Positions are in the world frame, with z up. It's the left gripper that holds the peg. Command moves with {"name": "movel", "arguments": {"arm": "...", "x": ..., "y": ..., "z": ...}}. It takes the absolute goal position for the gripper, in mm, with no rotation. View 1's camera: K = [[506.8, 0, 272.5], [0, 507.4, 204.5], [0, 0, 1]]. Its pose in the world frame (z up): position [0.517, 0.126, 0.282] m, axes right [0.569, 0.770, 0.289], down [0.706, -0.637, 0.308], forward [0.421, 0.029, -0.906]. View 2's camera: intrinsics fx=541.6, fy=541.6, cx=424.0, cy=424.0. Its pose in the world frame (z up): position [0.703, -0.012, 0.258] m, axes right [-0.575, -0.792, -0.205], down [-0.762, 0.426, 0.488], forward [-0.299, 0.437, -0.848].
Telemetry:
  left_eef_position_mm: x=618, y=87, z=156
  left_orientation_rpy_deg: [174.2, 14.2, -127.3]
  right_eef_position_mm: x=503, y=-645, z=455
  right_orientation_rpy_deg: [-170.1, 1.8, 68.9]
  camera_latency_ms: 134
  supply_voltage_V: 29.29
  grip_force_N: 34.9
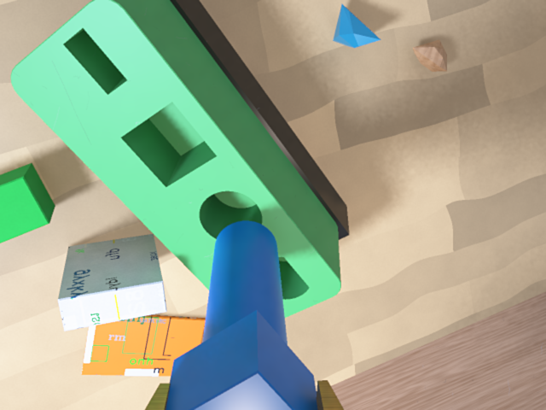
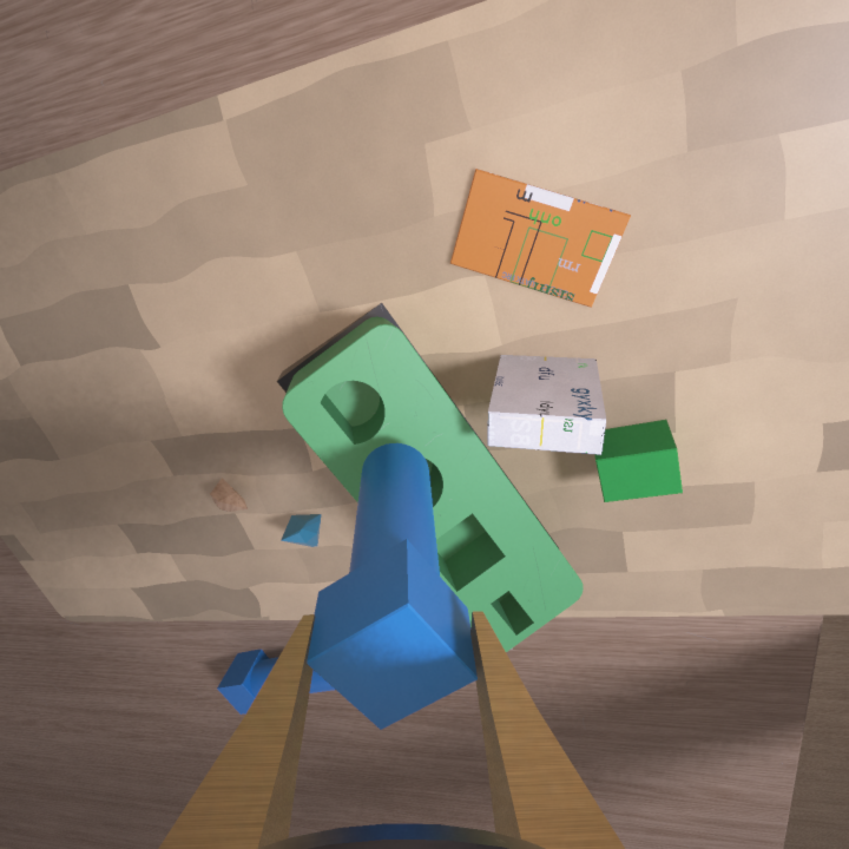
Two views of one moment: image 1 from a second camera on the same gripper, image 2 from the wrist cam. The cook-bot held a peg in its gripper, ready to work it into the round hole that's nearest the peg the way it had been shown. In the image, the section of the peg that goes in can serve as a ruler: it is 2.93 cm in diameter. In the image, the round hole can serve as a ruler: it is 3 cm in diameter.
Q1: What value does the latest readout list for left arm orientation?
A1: [174.2, 14.2, -127.3]

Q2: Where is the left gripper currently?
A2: x=618, y=87, z=156

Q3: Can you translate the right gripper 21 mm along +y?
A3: {"name": "movel", "arguments": {"arm": "right", "x": 503, "y": -624, "z": 455}}
